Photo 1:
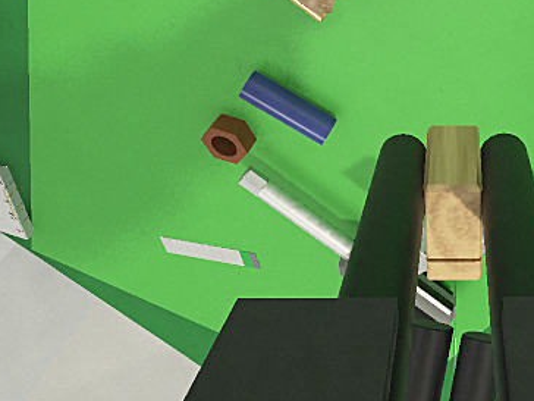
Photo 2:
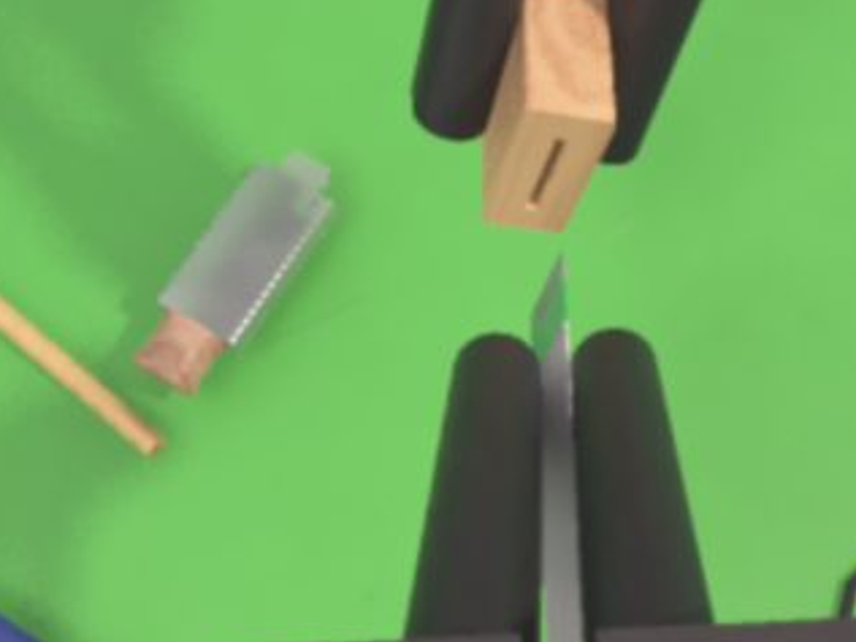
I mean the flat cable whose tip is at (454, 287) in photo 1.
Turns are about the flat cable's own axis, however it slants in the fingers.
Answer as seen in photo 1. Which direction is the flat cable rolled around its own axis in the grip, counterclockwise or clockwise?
Counterclockwise
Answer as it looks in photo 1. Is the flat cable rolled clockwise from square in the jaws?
No
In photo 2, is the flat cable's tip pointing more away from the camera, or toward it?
Away
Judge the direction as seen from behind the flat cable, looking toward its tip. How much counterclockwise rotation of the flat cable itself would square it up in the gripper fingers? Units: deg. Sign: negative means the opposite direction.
18
